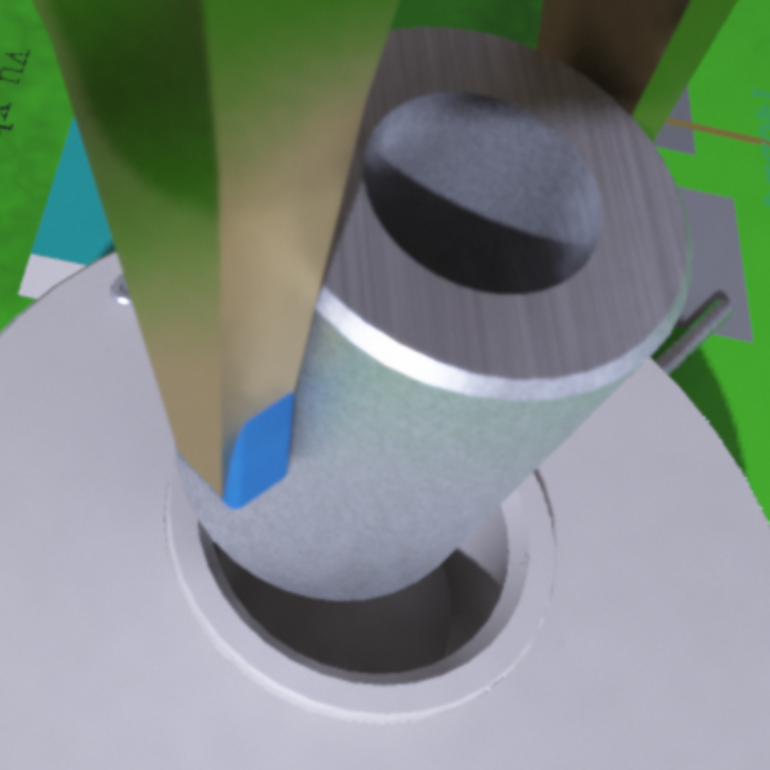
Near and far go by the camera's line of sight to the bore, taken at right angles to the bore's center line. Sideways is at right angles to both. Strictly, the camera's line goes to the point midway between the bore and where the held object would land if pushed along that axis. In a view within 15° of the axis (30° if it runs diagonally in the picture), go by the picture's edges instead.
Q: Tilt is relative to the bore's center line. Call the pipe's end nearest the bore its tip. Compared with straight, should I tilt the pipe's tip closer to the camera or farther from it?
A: Closer to the camera.
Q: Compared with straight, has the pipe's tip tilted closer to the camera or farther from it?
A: Farther from the camera.
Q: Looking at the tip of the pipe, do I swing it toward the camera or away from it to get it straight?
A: Toward
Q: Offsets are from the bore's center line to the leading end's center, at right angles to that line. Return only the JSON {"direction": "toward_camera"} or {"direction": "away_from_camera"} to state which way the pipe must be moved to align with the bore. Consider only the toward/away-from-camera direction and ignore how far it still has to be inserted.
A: {"direction": "toward_camera"}
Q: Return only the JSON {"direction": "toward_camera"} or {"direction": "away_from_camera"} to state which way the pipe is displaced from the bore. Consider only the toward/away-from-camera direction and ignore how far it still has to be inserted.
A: {"direction": "away_from_camera"}
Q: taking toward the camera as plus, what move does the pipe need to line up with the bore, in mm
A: +2.7 mm
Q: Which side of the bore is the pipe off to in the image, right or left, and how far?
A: Left, 7.9 mm
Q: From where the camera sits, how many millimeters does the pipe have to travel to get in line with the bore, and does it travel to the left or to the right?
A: 7.9 mm, to the right
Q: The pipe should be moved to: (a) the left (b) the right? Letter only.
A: b
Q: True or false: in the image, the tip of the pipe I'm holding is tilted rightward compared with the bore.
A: False
